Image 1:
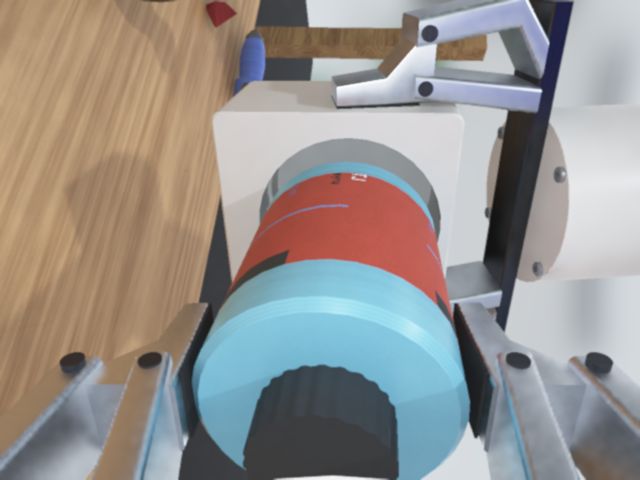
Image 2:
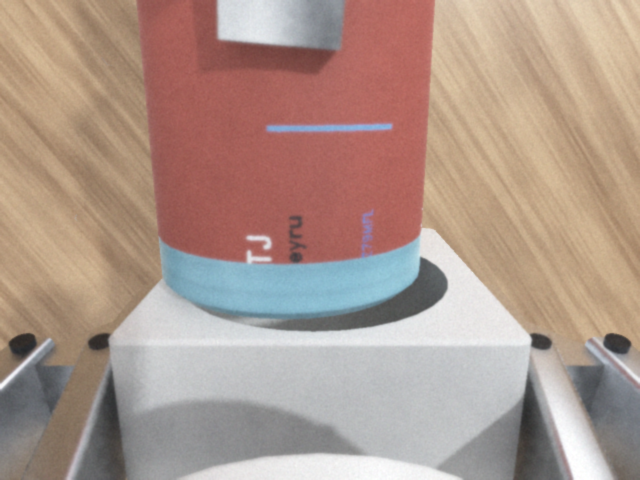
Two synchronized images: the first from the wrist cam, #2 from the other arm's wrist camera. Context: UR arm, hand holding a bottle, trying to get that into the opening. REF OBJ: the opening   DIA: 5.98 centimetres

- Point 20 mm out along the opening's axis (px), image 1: (344, 257)
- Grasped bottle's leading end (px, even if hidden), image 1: (347, 241)

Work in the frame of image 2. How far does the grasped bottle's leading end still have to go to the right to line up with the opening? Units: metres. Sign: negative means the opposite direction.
0.0052
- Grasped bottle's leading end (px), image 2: (292, 269)

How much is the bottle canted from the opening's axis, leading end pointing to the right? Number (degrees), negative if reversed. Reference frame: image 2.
0

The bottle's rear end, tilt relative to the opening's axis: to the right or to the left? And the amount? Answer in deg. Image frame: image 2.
0°
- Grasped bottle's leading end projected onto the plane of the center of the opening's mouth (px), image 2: (292, 272)
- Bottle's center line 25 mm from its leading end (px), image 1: (342, 282)

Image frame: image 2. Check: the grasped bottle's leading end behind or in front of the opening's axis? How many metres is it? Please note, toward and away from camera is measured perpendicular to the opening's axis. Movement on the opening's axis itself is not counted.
0.0004 m behind
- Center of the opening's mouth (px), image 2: (315, 273)
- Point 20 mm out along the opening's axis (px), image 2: (314, 187)
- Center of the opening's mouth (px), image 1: (348, 226)
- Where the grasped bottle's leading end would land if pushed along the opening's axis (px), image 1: (347, 239)
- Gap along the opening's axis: 0.0007 m
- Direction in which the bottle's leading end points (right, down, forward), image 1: [0.11, -0.48, 0.87]
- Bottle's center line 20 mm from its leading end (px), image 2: (291, 184)

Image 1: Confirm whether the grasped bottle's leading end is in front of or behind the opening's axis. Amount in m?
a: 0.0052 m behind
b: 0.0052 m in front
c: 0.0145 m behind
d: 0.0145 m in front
a
